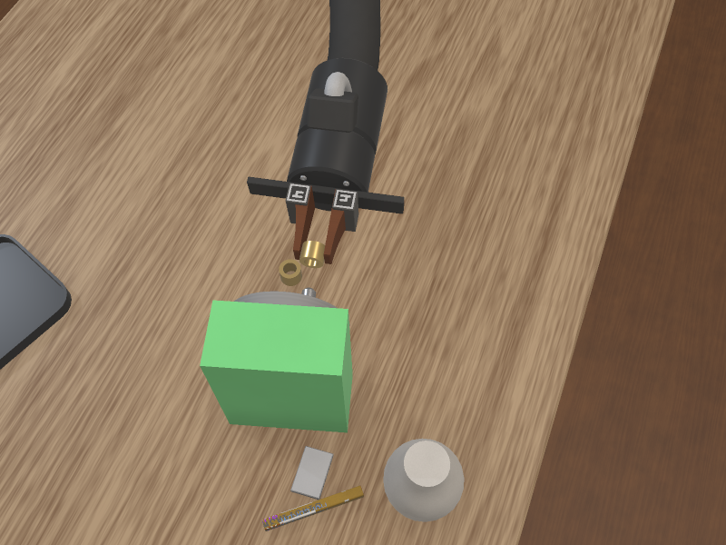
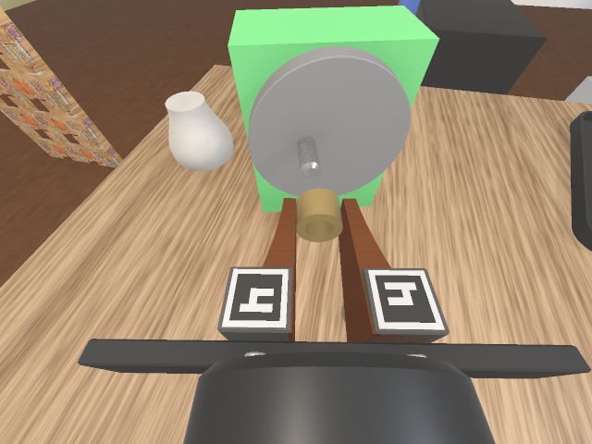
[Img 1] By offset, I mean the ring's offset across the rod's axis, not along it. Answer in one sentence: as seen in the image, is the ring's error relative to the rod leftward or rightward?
Its error is leftward.
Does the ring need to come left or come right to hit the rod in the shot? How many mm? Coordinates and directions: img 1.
Right, 1 mm
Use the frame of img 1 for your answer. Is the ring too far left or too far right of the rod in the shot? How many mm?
Left, 1 mm
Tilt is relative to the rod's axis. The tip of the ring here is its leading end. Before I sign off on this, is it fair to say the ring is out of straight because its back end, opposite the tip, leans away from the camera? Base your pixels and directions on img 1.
No
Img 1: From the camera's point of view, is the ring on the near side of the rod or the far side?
The near side.
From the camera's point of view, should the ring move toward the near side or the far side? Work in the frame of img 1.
Toward the far side.
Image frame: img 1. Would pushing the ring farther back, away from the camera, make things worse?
No
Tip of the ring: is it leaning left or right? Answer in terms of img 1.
Left.
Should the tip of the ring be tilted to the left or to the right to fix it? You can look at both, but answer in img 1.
The tip should be tilted to the right.
